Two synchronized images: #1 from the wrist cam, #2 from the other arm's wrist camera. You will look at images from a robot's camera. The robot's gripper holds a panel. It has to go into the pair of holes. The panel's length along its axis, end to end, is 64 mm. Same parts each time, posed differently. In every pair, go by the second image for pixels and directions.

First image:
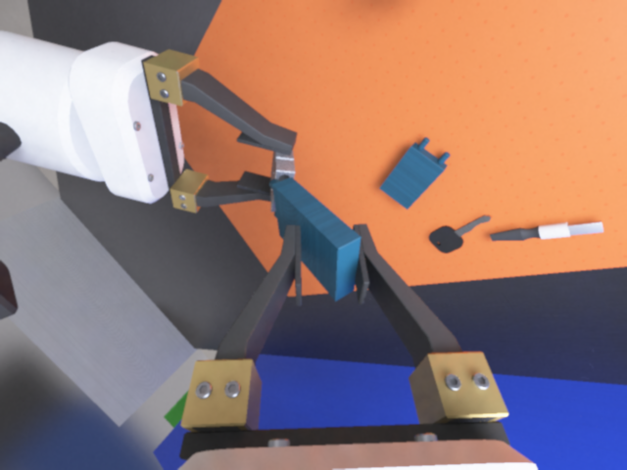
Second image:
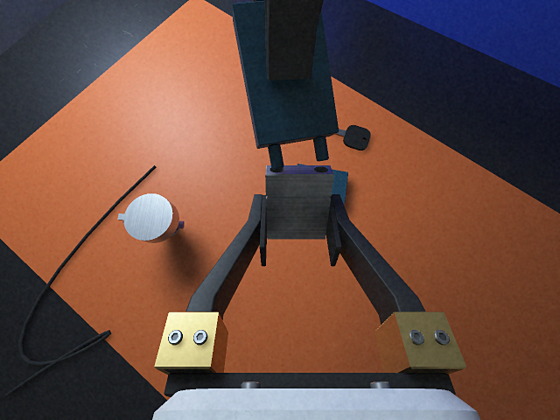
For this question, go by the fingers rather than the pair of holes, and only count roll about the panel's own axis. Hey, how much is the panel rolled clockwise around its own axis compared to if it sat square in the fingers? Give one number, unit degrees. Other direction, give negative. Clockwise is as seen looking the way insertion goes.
-2
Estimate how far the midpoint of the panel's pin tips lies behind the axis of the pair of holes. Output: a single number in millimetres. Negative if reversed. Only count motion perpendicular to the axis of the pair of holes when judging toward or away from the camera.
-3.8
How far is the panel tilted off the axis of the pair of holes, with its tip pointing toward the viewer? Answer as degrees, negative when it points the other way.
26
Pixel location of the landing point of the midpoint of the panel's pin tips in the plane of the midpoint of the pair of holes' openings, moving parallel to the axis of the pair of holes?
[300, 173]

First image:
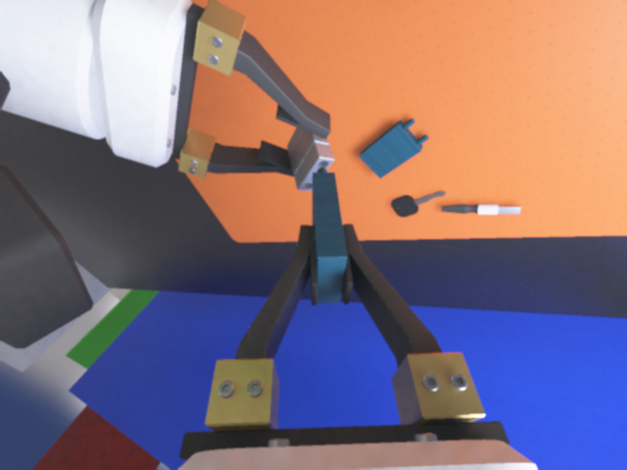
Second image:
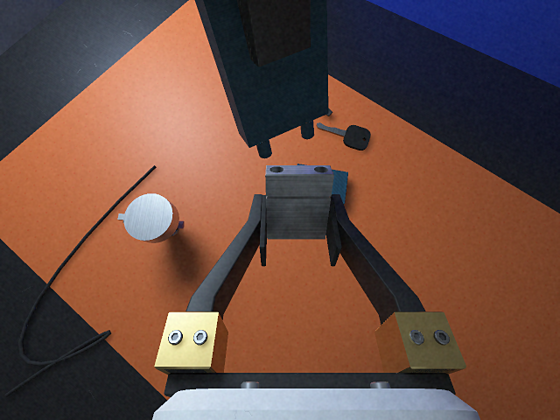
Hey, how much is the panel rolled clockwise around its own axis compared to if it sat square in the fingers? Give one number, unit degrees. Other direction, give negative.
0
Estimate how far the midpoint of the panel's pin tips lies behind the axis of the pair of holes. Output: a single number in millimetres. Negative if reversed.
-2.4
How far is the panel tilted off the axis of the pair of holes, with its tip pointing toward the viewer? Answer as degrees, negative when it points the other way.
-17
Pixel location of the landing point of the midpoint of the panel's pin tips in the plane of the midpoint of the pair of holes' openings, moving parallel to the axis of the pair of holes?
[286, 171]
